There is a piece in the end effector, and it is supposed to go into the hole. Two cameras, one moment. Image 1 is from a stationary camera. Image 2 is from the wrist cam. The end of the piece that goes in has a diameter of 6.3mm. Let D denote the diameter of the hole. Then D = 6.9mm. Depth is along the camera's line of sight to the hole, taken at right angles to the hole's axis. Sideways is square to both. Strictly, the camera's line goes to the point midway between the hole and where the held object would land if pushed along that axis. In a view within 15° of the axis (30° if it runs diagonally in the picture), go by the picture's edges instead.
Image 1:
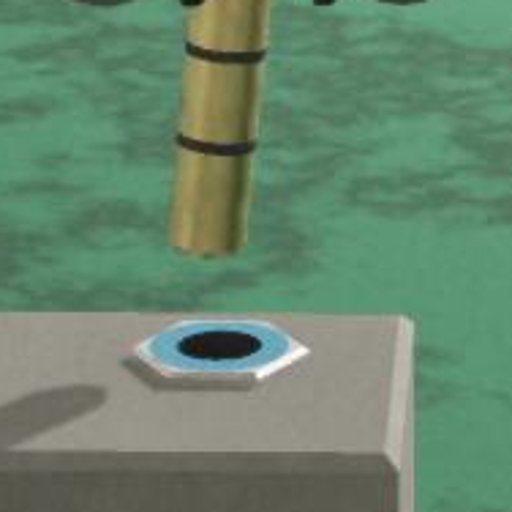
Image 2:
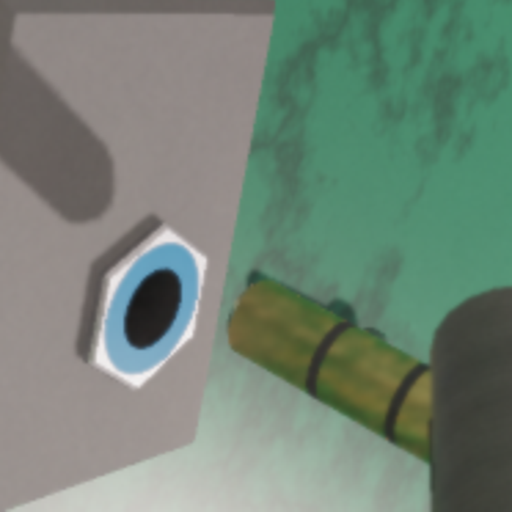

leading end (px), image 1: (204, 252)
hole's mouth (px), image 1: (219, 346)
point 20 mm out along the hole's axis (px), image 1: (216, 107)
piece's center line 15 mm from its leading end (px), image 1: (223, 72)
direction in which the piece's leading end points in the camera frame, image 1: [-0.13, 0.97, 0.22]
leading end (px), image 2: (244, 310)
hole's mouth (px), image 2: (153, 308)
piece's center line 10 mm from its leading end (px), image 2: (340, 364)
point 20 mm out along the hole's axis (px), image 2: (343, 396)
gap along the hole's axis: 6.6 mm
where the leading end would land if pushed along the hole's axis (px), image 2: (186, 285)
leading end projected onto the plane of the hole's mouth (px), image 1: (205, 329)
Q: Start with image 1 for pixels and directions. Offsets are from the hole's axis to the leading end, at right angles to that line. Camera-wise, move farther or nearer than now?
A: Nearer
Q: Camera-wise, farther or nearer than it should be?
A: Farther
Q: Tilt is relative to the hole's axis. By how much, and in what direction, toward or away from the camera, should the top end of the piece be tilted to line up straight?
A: 2° toward the camera
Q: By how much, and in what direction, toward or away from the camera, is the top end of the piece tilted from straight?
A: 2° away from the camera
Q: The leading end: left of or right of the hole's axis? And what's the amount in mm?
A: left, 1.1 mm
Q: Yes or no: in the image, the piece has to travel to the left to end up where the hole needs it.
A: No
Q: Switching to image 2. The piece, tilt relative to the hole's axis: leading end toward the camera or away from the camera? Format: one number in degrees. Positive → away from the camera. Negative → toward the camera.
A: -5
